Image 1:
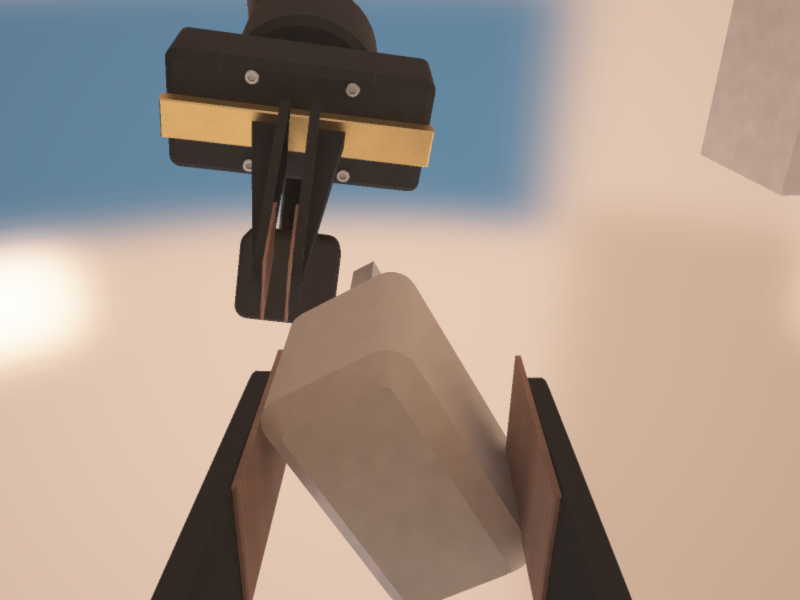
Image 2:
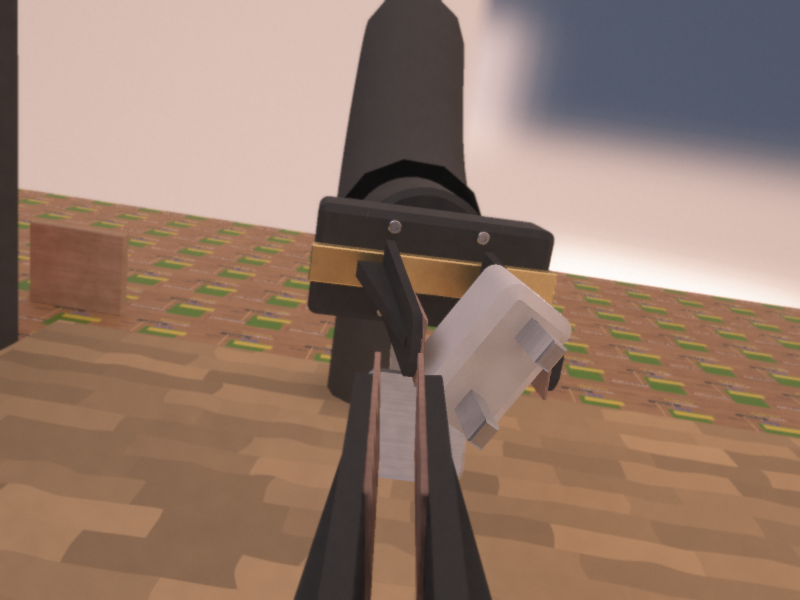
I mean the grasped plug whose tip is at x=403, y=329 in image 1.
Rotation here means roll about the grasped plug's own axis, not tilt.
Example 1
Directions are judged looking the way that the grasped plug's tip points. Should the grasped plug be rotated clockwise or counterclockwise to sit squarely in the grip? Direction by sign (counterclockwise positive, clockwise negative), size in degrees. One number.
-30
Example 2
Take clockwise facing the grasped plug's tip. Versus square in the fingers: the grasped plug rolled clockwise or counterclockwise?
Clockwise
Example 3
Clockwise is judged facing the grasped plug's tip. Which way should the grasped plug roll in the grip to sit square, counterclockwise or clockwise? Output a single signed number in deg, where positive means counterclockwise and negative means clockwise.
30
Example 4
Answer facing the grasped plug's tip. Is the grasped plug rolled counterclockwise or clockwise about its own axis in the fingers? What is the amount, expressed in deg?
Clockwise, 30°
